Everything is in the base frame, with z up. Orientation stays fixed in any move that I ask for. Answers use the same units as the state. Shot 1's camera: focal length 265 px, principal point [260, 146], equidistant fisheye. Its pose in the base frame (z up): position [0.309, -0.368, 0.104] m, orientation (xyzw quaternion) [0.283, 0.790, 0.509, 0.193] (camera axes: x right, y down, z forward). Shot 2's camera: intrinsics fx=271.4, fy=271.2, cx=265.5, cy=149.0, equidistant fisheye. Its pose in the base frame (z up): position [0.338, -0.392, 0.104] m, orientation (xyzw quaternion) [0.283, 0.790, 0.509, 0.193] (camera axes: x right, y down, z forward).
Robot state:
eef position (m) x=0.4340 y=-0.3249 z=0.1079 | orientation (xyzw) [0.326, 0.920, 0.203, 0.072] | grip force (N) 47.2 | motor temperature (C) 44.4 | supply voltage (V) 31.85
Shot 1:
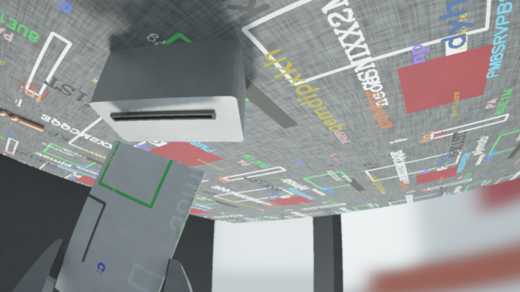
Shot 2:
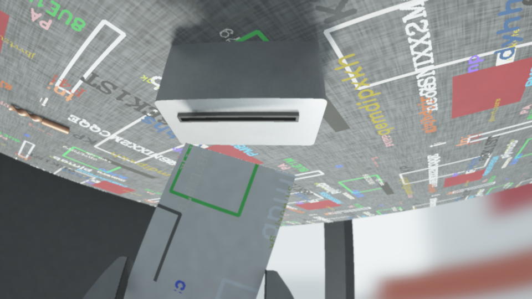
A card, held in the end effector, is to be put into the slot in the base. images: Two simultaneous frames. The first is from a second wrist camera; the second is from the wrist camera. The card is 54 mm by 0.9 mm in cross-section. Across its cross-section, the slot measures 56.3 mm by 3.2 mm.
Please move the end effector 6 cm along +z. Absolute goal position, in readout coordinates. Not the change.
x=0.4340 y=-0.3249 z=0.1679
